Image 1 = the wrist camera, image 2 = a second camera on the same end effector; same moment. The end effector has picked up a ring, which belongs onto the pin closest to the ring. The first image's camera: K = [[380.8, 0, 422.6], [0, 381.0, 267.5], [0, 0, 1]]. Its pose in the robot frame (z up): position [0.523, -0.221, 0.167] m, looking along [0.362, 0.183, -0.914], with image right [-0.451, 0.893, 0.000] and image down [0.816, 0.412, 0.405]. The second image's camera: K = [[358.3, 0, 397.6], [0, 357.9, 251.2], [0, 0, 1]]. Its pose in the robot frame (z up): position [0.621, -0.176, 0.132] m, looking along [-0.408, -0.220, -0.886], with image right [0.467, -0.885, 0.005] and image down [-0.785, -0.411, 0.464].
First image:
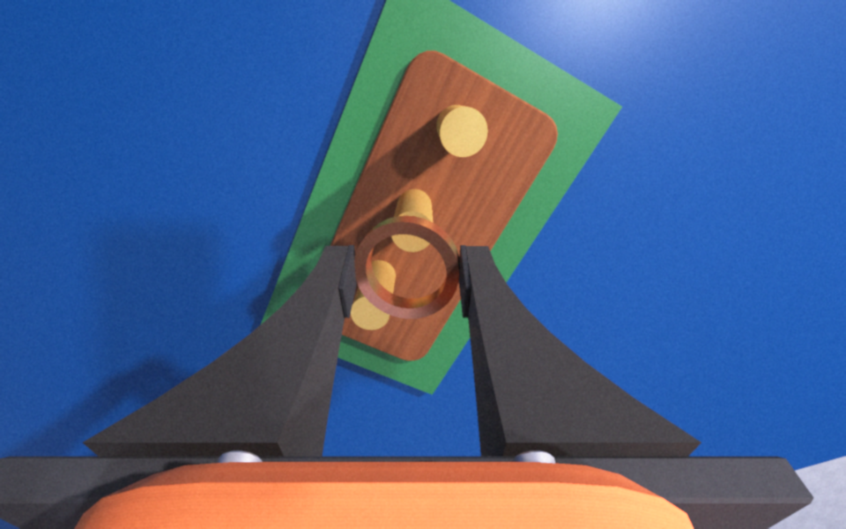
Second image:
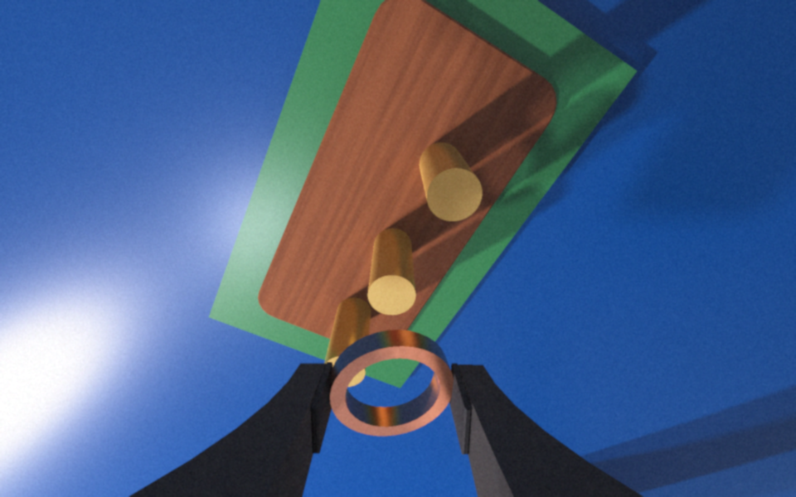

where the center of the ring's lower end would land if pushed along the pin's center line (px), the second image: [391, 298]
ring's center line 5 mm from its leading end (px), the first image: [406, 272]
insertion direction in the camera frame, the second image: [-0.01, -0.46, 0.89]
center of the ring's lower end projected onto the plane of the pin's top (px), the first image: [412, 228]
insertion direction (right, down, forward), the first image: [0.00, -0.41, 0.91]
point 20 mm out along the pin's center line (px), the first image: [410, 252]
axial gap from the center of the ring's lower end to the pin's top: 31.6 mm
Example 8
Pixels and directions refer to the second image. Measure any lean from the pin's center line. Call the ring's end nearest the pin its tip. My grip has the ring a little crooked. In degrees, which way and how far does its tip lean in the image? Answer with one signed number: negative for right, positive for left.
8°
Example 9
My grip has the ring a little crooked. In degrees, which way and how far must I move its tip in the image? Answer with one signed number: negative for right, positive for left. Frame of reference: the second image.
-8°
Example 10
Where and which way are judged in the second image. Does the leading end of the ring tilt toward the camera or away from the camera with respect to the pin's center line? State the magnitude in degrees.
away, 1°
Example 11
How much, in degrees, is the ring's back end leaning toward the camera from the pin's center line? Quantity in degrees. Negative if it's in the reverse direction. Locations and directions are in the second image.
1
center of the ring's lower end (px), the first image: [409, 264]
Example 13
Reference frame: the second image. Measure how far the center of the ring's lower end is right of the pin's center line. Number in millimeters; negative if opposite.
0.0
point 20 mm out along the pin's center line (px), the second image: [391, 338]
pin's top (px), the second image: [391, 295]
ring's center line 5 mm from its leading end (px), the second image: [393, 392]
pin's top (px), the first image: [412, 232]
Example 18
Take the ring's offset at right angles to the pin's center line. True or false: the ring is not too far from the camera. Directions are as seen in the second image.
False
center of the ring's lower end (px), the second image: [390, 375]
